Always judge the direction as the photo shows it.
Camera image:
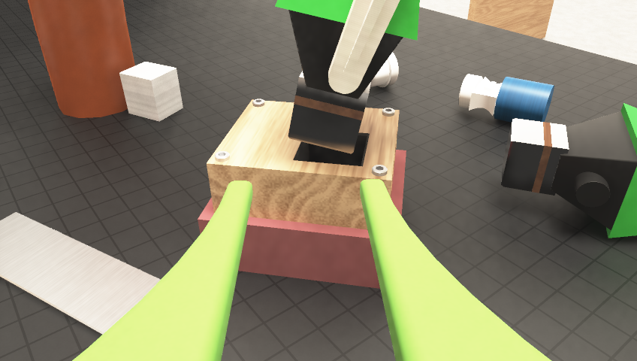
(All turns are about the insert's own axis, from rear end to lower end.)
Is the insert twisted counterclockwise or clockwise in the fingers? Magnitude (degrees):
Clockwise, 9°
